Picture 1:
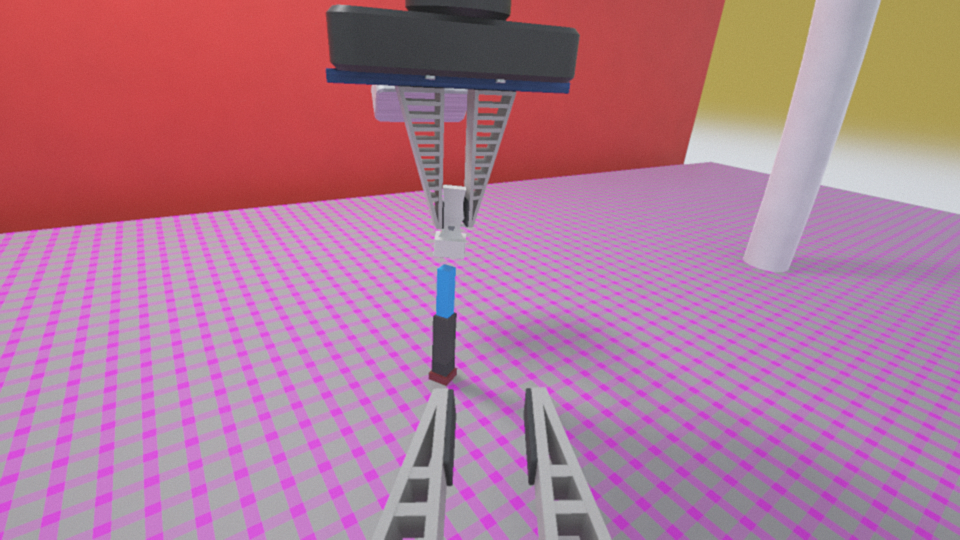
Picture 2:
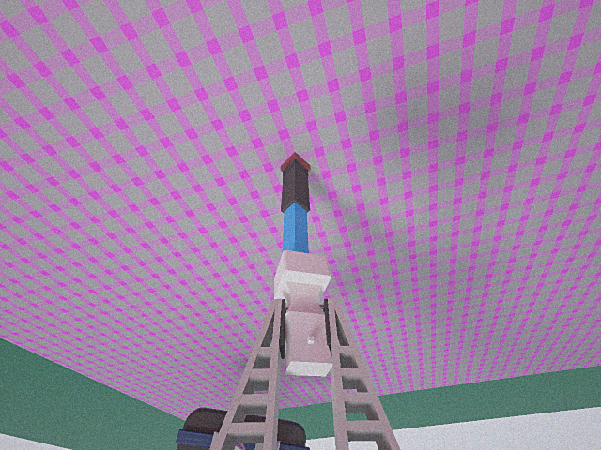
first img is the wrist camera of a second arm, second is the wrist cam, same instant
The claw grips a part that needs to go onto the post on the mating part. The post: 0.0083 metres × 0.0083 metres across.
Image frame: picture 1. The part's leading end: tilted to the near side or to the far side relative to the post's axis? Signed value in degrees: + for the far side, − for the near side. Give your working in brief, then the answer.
Leading end at x=449, y=253
30 mm back along its center line: x=453, y=203
If it were straight, that would be at x=451, y=204
The difference has a component of 0.9 px to the far side
At about 0.5 px/mm, that's 0.9 / 0.5 = 1.8 mm
Its tail end leans asin(1.8 / 30) = 3° that way, so its leading end points to the near side
=> -3
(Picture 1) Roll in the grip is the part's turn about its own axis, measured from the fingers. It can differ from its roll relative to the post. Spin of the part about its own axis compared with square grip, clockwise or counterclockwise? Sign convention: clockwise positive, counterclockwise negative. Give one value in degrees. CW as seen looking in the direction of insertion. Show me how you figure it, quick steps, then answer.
Across its leading end, its midline runs from x=434, y=251 to x=464, y=254
Square in the fingers, that would run from x=434, y=253 to x=463, y=253
So it's rolled about 16° clockwise
=> 16
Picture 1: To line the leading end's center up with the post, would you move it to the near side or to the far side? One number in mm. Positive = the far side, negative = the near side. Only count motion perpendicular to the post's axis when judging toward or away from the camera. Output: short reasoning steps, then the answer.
Picture 1: leading end at x=449, y=253, post at x=446, y=267
Picture 2: leading end at x=299, y=268, post at x=295, y=256
Let g be the gap along the axis, d the offset away from picture 1's camera, and s the offset to the right in picture 1
s ≈ 1.3 mm
In picture 1 it looks 8.8 mm out along the axis: 0.91 g + 0.42 d = 8.8
In picture 2 it looks 4.9 mm out along the axis: 0.74 g - 0.66 d + 0.15 s = 4.9
Solving: g = 8.5 mm, d = 2.4 mm
=> -2.4
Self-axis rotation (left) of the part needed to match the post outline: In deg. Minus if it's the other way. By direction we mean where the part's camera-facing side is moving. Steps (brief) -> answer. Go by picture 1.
Across its leading end, its midline runs from x=434, y=251 to x=464, y=254
Matched to the post, that would run from x=436, y=249 to x=462, y=256
So it's rolled about 29° right
=> 29
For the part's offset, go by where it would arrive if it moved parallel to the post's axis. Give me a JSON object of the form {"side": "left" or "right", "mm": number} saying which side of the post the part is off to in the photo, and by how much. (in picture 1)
{"side": "right", "mm": 1.3}
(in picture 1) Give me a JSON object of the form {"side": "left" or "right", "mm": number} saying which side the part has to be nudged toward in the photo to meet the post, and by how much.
{"side": "left", "mm": 1.3}
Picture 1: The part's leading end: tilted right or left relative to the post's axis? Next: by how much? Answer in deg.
2 degrees left
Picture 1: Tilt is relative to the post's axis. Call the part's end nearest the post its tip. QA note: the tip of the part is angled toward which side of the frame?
Left
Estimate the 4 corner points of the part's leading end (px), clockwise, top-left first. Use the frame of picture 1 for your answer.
x=435, y=247, x=464, y=249, x=464, y=259, x=433, y=256
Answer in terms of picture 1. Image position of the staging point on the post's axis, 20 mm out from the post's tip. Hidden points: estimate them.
x=447, y=236
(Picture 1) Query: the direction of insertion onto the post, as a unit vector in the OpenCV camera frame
[-0.07, 0.91, 0.41]
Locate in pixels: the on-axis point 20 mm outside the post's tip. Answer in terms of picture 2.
x=295, y=295
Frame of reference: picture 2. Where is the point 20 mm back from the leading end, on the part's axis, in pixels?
x=303, y=311
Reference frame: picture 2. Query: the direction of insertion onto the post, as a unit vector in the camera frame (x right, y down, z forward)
[-0.03, -0.65, 0.76]
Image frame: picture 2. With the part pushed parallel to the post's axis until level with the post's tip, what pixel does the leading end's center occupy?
x=299, y=252
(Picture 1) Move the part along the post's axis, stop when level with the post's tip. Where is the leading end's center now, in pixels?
x=448, y=266
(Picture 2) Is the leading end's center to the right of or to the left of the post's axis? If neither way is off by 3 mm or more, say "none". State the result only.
none
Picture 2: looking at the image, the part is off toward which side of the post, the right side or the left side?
the right side
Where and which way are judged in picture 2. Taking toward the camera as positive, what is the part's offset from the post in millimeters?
2.1 mm
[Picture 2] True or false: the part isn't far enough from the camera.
True
